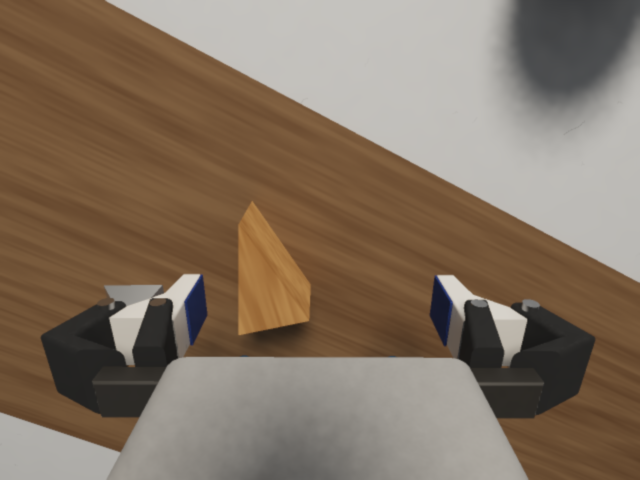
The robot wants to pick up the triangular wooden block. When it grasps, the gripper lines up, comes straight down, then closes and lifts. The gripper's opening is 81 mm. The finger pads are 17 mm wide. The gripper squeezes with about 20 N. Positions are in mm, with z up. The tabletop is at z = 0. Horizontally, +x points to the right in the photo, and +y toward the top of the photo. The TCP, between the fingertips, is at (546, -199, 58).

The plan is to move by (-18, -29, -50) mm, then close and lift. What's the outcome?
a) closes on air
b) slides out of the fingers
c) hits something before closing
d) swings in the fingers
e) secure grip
e
